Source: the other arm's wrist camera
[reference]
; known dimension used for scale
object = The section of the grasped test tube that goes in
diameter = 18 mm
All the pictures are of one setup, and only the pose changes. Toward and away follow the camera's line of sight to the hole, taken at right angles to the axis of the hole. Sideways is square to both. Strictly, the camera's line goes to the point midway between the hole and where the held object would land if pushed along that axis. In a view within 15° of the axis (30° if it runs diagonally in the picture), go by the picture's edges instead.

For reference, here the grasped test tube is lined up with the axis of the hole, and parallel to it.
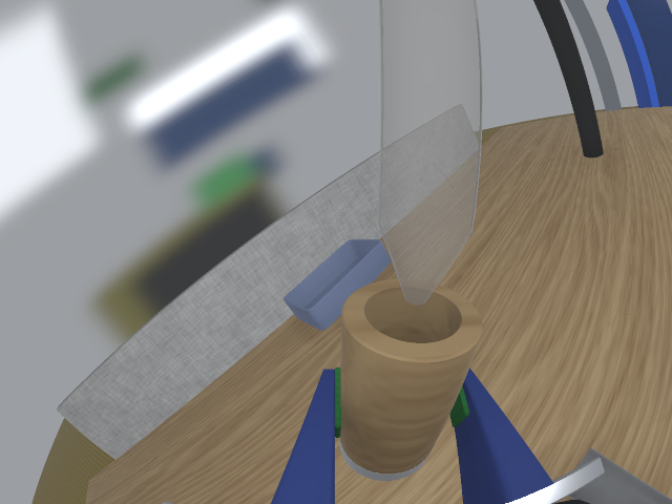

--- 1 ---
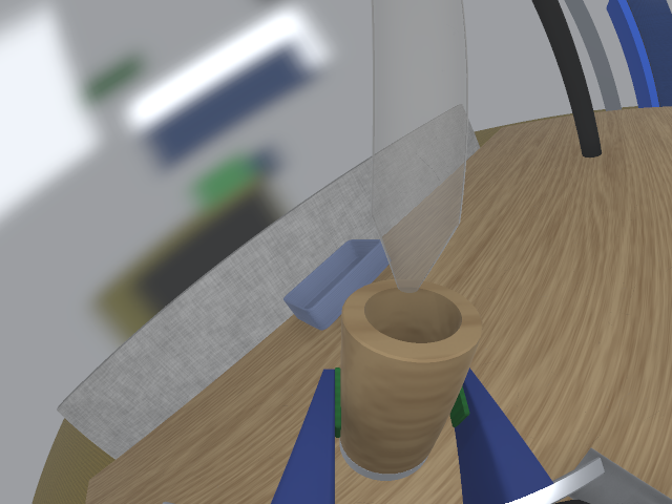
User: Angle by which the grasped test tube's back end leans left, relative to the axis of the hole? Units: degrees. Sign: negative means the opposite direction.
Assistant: 0

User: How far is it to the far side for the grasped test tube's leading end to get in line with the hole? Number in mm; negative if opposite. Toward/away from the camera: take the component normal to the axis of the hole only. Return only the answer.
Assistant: -3.2

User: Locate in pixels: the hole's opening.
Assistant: [413, 311]

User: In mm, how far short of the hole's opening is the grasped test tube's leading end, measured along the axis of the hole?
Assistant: 3.8 mm

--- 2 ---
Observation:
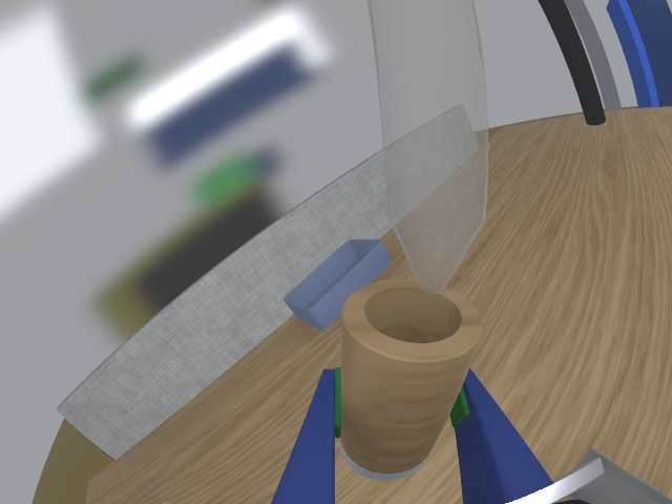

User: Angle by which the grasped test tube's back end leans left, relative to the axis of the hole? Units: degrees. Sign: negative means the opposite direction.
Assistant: 4

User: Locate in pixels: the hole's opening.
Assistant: [413, 311]

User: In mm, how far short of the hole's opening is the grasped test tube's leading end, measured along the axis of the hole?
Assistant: 6.1 mm

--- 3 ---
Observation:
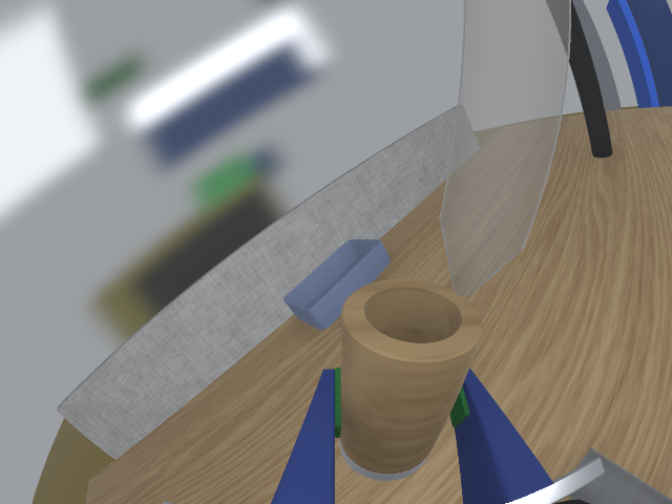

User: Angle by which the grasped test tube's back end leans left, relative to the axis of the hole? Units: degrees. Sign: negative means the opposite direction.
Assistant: -6

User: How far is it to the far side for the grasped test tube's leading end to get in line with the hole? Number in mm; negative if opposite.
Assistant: -6.6

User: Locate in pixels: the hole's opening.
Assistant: [413, 311]

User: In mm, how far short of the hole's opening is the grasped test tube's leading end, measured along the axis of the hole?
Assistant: 3.6 mm

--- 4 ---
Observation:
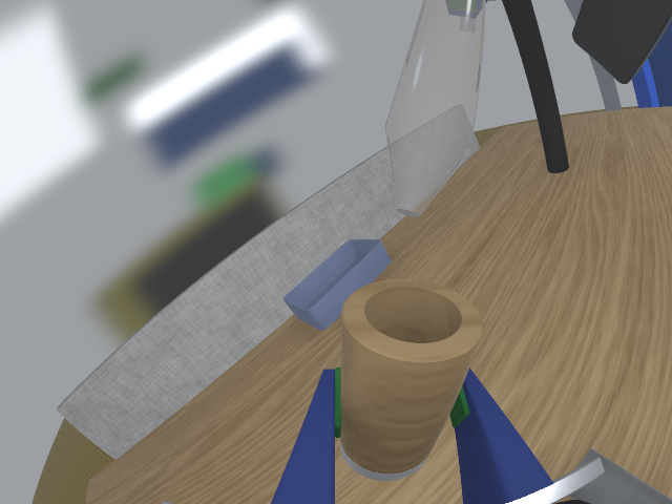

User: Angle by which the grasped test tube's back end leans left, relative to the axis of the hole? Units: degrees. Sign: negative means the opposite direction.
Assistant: -11

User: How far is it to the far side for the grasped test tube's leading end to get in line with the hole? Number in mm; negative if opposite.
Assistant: -0.4

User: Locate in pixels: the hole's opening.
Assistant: [413, 311]

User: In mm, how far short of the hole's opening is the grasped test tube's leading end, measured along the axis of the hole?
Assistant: 21.0 mm

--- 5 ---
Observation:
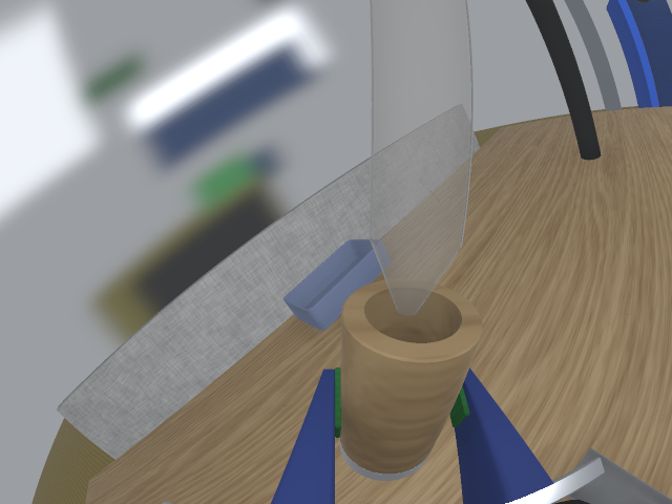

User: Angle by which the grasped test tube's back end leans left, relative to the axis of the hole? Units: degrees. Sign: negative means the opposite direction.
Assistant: 0

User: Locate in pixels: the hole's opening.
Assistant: [413, 311]

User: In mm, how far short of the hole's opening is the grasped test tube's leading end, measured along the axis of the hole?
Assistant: 0.2 mm

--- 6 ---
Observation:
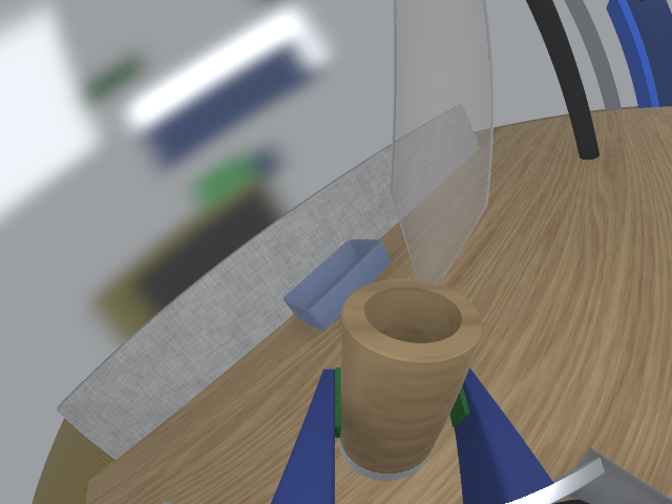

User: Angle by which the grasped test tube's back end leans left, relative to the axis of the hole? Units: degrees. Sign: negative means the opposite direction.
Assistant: 0

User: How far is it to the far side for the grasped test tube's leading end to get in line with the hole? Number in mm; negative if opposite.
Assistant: 1.6

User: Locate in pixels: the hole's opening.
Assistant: [413, 311]

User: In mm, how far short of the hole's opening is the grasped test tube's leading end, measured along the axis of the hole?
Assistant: 8.5 mm

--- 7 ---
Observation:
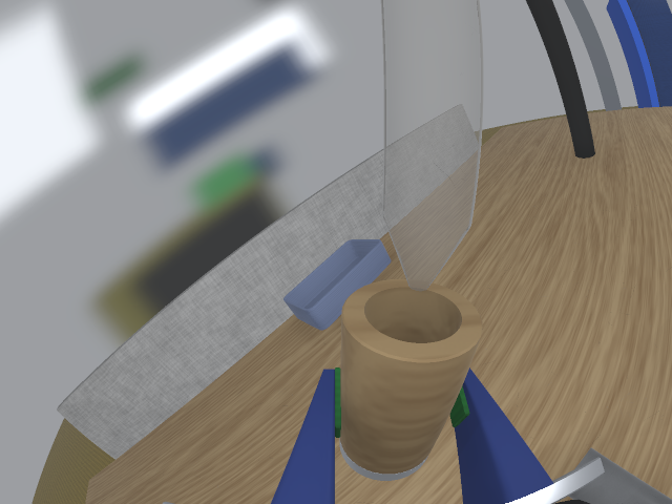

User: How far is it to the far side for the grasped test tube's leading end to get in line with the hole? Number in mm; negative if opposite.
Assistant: -4.9

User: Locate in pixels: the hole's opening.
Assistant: [413, 311]

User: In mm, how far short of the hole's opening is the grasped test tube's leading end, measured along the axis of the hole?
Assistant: 3.8 mm
